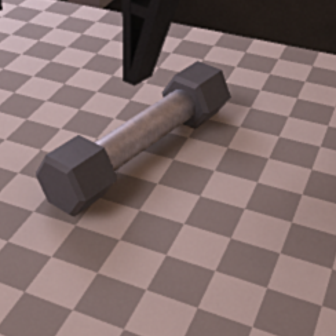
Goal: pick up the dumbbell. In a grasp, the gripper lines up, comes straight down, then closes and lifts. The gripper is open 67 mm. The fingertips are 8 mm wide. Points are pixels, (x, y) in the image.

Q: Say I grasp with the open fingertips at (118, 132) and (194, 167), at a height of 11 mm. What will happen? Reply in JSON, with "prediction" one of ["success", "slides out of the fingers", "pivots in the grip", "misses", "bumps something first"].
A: {"prediction": "success"}
